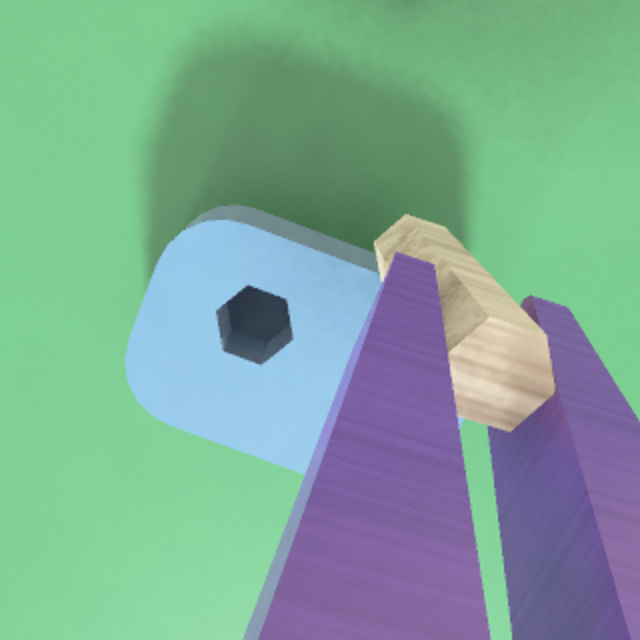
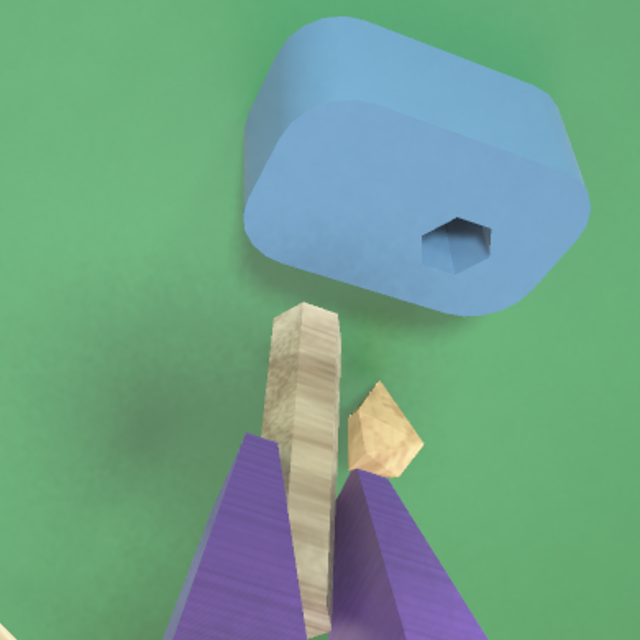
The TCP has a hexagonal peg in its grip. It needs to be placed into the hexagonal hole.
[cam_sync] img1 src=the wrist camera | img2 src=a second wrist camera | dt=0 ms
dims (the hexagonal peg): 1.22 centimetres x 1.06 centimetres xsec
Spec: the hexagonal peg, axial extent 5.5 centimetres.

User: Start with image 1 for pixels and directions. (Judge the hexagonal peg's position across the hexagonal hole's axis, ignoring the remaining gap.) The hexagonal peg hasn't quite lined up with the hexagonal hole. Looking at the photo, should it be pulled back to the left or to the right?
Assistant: It should be pulled back to the left.
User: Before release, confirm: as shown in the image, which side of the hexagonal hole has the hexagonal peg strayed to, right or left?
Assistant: Right
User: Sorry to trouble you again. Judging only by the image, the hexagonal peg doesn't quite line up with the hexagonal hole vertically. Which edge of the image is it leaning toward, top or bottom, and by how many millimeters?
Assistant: Top, 12 mm
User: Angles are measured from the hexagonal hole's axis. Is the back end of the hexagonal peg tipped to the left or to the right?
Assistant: right
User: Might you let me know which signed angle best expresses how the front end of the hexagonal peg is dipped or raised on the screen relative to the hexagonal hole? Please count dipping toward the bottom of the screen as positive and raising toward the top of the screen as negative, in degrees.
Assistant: -4.6°
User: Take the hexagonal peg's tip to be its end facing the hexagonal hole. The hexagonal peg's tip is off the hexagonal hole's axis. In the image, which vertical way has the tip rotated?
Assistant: Up
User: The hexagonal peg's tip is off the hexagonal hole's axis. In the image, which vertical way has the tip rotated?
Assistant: Up
